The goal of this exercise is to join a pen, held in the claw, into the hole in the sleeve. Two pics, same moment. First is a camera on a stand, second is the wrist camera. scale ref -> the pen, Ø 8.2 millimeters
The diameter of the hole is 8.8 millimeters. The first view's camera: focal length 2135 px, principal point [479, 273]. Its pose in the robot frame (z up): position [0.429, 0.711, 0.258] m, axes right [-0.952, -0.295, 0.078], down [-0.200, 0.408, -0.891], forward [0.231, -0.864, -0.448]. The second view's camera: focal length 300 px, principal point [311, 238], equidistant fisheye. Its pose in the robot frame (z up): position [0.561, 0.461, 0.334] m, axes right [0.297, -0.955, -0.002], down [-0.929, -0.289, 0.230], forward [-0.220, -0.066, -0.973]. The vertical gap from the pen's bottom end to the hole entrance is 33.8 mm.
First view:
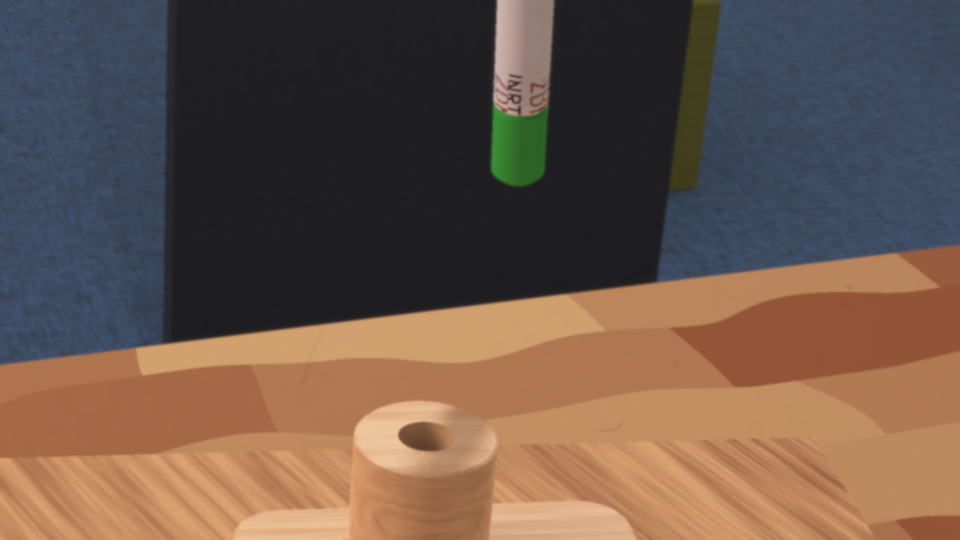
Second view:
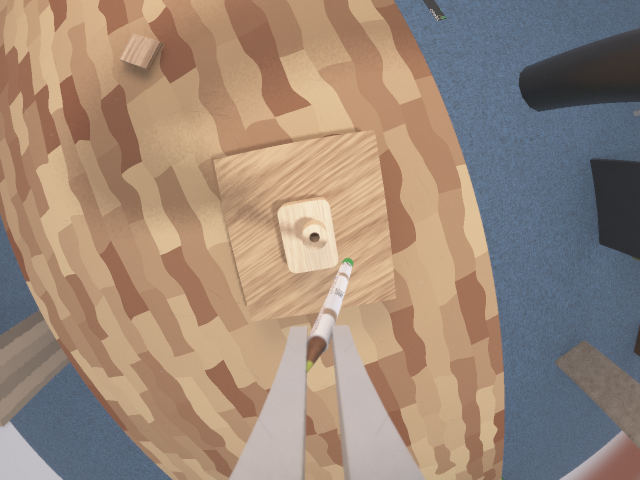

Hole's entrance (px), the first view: [426, 436]
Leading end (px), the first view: [517, 174]
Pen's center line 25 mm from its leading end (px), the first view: [523, 37]
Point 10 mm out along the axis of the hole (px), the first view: [430, 379]
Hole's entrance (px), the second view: [314, 237]
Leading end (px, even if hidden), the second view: [347, 262]
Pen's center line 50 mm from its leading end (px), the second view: [339, 284]
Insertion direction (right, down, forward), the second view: [0.00, -0.23, 0.97]
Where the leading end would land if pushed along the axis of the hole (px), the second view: [343, 250]
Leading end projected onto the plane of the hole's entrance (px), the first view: [499, 363]
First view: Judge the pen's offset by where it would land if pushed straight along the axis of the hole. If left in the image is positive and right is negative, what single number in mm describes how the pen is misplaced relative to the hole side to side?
-10.5 mm
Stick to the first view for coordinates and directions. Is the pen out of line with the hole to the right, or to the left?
right
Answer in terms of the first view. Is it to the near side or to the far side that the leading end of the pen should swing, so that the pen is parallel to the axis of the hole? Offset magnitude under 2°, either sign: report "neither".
Near side
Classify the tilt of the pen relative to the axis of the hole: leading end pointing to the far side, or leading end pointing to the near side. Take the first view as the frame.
Far side
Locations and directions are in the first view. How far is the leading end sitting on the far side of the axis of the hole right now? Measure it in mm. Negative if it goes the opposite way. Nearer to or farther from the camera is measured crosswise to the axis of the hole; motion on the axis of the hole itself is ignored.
+24.8
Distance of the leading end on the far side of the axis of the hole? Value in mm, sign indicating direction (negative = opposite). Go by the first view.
+24.8
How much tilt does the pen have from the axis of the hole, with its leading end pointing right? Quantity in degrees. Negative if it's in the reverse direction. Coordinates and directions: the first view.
+2
